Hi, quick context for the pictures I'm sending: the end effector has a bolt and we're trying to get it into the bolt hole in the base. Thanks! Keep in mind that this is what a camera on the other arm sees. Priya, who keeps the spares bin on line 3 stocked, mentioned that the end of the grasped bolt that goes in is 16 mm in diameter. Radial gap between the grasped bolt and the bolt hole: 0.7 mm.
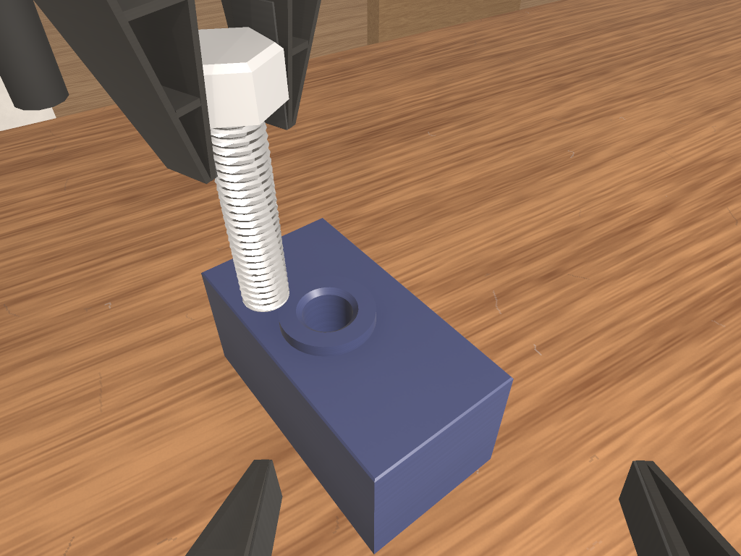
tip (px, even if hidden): (266, 295)
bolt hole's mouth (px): (327, 308)
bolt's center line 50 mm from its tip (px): (242, 164)
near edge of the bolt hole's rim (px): (330, 327)
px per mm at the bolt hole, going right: 3.0
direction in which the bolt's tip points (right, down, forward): [0.00, 0.73, 0.68]
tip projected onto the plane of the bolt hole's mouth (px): (268, 309)
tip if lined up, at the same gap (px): (326, 295)
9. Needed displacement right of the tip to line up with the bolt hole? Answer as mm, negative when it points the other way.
19.6
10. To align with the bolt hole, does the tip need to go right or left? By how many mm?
right, 19.6 mm
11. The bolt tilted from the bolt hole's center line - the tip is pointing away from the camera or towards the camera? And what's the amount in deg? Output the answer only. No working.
0°
